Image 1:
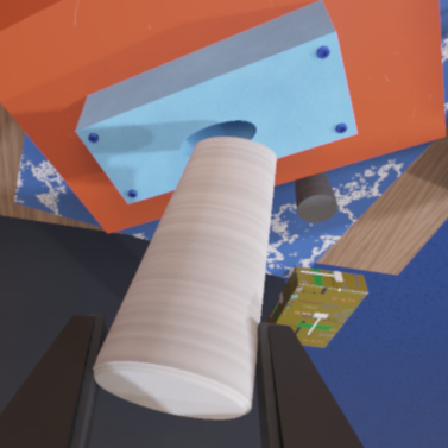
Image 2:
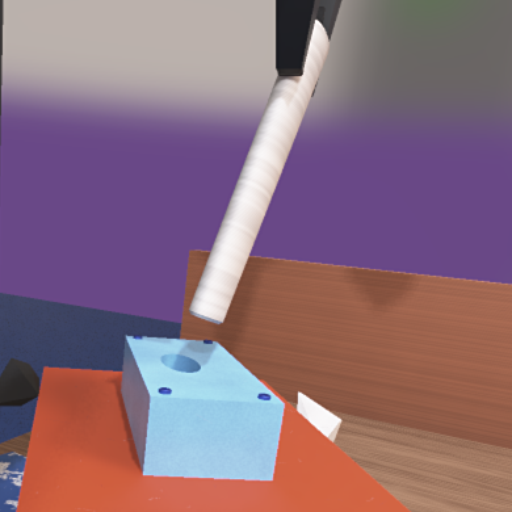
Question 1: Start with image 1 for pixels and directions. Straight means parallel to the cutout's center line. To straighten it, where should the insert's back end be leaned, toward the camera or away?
It should be leaned away from the camera.
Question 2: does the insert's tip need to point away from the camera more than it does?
no
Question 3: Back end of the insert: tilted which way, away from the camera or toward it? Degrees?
Toward the camera, 13.8°
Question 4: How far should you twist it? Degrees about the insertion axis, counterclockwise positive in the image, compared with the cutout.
+25.5
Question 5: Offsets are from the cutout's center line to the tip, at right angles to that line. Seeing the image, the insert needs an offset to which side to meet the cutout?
The left
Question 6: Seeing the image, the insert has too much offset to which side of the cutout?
The right
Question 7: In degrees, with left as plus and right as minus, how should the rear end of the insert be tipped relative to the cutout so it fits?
-8.6°
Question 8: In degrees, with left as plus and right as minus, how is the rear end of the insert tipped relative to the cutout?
+8.6°
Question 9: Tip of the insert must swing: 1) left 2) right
1
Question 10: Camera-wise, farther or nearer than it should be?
Nearer
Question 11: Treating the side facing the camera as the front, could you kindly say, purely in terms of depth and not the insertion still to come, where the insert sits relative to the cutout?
In front of it
